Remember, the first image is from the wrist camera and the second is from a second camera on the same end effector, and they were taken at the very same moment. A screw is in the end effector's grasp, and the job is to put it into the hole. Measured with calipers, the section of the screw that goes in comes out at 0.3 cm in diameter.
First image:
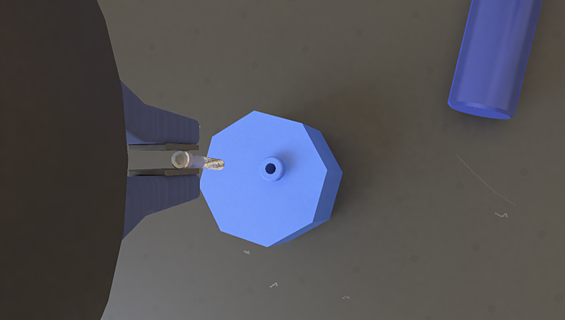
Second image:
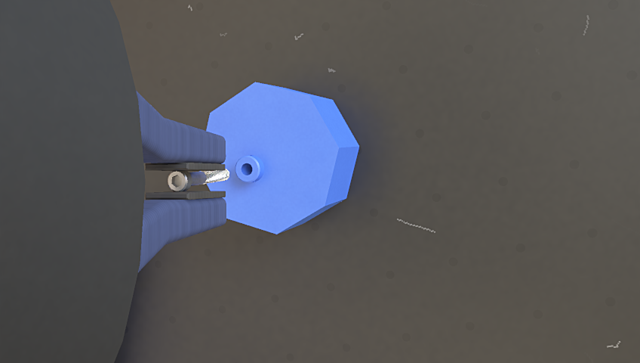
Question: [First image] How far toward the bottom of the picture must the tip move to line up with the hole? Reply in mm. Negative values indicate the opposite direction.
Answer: -0.7
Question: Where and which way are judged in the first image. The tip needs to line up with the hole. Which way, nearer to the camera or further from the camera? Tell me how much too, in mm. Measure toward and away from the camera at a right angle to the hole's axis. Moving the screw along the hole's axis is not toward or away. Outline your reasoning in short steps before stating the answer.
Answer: The first image: tip at (219, 164), hole at (270, 168)
The second image: tip at (224, 174), hole at (246, 169)
Let g be the gap along the axis, d the offset away from the first image's camera, and s the offset downward in the first image
s ≈ 0.7 mm
In the first image it looks 13.7 mm out along the axis: 0.33 g + 0.94 d - 0.01 s = 13.7
In the second image it looks 5.5 mm out along the axis: 0.41 g - 0.89 d - 0.2 s = 5.5
Solving: g = 25.8 mm, d = 5.5 mm
=> nearer, 5.5 mm
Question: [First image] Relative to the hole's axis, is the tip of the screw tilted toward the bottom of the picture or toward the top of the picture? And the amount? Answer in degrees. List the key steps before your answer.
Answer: Tip at (219, 164)
20 mm back along its center line: (184, 160)
If it were straight, that would be at (184, 160)
The difference has a component of 0.3 px toward the top of the picture
At about 4.26 px/mm, that's 0.3 / 4.26 = 0.1 mm
Its back end leans asin(0.1 / 20) = 0° that way
=> 0°
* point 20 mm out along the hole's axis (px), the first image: (246, 165)
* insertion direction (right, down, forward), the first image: [0.31, 0.06, 0.95]
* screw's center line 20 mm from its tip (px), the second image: (182, 180)
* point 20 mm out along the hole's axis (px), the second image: (214, 173)
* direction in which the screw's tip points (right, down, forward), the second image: [0.30, -0.07, 0.95]
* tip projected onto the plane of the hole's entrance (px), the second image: (265, 169)
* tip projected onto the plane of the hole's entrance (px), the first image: (253, 168)
